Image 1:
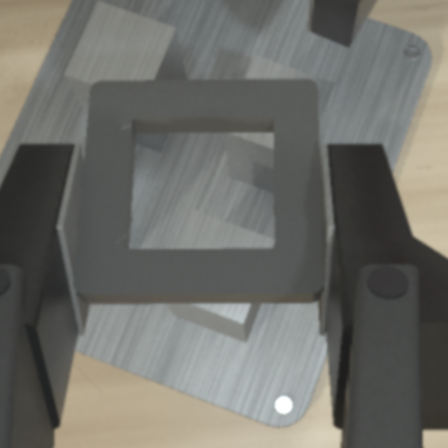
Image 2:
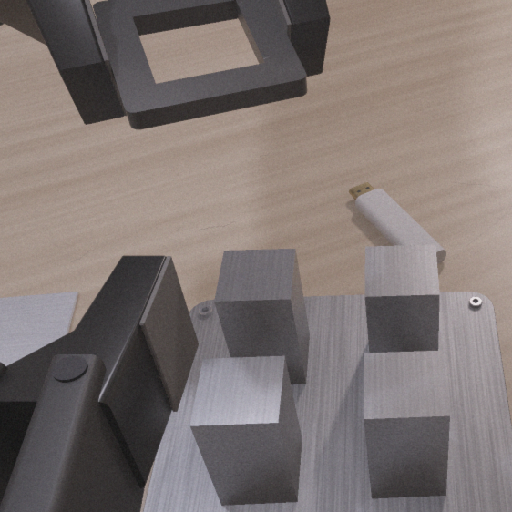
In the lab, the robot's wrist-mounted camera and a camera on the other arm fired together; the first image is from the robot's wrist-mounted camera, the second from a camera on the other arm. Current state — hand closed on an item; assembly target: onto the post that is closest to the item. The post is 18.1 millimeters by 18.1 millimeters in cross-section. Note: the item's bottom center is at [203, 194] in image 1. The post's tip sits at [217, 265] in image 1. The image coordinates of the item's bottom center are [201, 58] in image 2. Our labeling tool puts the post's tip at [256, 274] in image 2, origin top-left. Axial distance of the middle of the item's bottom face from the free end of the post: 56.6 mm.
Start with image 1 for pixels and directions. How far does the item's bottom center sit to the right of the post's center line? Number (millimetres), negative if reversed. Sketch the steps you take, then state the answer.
Bottom at [203, 194], post at [217, 265]
Gap along the axis ≈ 56.6 mm
Pushed straight on, it lands at [221, 271]
Its miss has a component of 4.9 px right
Scale that way ≈ 5.02 px/mm
Offset = 4.9 / 5.02 = 1.0 mm
Answer: 1.0
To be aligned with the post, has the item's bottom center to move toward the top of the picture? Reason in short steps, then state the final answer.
Bottom at [203, 194], post at [217, 265]
Gap along the axis ≈ 56.6 mm
Pushed straight on, it lands at [221, 271]
Its miss has a component of 6.0 px toward the bottom of the picture
Scale that way ≈ 4.93 px/mm
Offset = 6.0 / 4.93 = 1.2 mm
Answer: yes
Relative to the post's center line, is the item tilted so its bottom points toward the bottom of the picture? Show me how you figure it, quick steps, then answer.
Bottom at [203, 194]
10 mm back along its center line: [197, 161]
If it were straight, that would be at [198, 173]
The difference has a component of 13.1 px toward the top of the picture
At about 7.38 px/mm, that's 13.1 / 7.38 = 1.8 mm
Its tail end leans asin(1.8 / 10) = 10° that way, so its bottom points toward the bottom of the picture
Answer: yes
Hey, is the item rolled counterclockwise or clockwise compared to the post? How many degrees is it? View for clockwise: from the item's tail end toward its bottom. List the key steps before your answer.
Across its bottom, its midline runs from [87, 195] to [319, 193]
Matched to the post, that would run from [98, 159] to [312, 231]
So it's rolled about 21° counterclockwise
Answer: counterclockwise, 21 degrees
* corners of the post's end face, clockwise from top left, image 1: [191, 209], [275, 239], [243, 323], [158, 291]
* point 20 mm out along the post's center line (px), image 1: [211, 243]
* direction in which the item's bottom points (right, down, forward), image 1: [0.02, 0.40, 0.92]
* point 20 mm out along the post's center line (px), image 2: [241, 210]
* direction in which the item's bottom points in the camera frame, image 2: [-0.09, 0.54, 0.84]
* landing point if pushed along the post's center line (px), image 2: [251, 271]
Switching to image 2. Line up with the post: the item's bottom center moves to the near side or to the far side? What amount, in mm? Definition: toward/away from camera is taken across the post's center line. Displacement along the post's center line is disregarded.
near side, 1.1 mm
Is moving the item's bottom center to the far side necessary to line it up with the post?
no
